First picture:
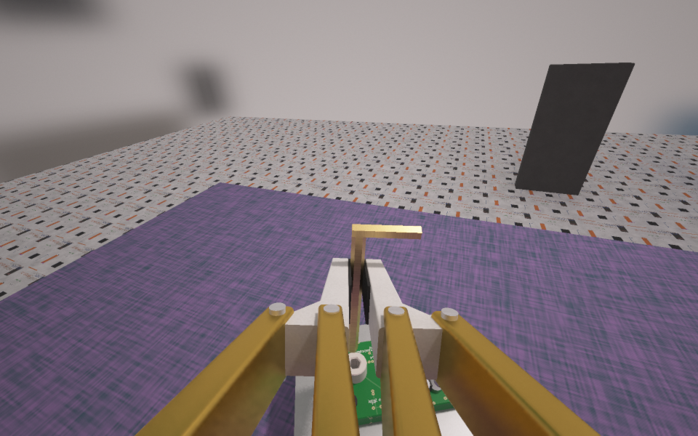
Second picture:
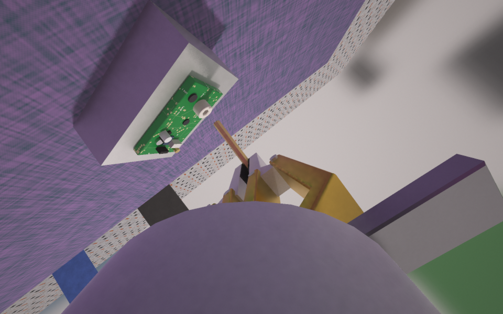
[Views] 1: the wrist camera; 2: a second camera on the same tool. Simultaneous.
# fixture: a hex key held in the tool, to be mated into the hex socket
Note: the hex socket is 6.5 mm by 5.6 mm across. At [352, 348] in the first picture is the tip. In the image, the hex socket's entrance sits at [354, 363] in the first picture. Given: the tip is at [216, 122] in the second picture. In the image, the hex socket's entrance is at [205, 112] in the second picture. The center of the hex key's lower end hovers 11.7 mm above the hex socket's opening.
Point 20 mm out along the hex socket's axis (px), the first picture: [353, 340]
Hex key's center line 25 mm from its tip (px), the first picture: [354, 314]
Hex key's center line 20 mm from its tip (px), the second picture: [230, 141]
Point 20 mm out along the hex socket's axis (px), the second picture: [221, 130]
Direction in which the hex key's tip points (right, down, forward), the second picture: [-0.60, -0.79, 0.06]
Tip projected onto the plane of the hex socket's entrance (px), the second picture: [207, 112]
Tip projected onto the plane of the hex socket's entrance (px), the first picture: [352, 361]
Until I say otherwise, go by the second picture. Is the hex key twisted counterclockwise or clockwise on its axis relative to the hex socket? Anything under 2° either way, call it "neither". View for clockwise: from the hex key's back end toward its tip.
Clockwise
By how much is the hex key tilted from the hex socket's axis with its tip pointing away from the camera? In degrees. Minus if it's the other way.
-5
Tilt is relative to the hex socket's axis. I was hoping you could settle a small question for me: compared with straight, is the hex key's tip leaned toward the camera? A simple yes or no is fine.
Yes
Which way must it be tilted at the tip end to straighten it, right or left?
left
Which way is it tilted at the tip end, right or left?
right
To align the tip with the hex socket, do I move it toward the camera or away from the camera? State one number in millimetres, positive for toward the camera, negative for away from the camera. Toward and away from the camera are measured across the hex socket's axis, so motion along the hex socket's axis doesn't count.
0.8
